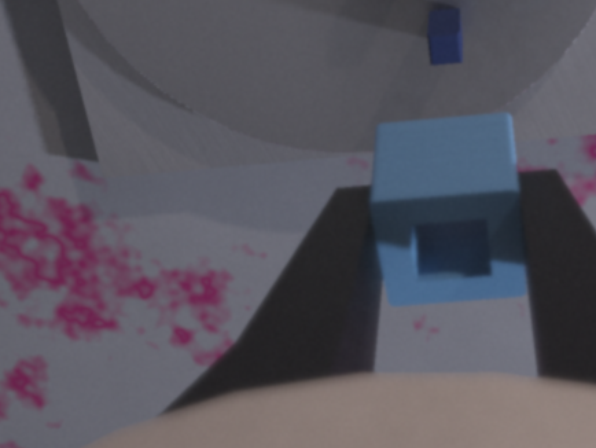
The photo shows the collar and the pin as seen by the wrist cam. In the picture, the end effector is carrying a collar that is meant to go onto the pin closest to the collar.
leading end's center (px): [449, 170]
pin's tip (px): [445, 49]
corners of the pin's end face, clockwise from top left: [429, 37], [457, 34], [460, 61], [432, 63]
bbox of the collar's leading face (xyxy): [374, 110, 518, 224]
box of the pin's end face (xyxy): [429, 34, 460, 63]
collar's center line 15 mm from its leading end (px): [450, 230]
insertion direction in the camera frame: [0.01, -0.40, 0.92]
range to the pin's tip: 23.3 cm
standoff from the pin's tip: 72 mm
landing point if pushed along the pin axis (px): [452, 48]
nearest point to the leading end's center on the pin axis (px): [439, 171]
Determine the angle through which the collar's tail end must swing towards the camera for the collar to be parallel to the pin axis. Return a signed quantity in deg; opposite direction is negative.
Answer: +14.9
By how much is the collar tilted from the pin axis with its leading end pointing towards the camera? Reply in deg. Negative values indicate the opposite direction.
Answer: +14.9
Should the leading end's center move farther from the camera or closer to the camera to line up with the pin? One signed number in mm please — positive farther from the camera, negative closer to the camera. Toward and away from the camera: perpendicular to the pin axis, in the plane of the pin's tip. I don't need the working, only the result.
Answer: 0
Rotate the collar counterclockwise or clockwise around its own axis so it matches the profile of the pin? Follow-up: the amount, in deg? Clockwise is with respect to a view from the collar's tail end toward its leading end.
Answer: 0.0°
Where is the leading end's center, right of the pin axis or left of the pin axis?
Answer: right
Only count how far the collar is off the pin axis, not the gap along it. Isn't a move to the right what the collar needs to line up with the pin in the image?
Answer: No
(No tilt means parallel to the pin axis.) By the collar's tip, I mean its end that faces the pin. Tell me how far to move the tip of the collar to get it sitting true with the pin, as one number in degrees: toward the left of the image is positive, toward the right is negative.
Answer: -1.6°
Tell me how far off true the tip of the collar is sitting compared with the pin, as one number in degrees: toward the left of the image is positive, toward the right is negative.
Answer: 1.6°
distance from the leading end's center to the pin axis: 2 mm
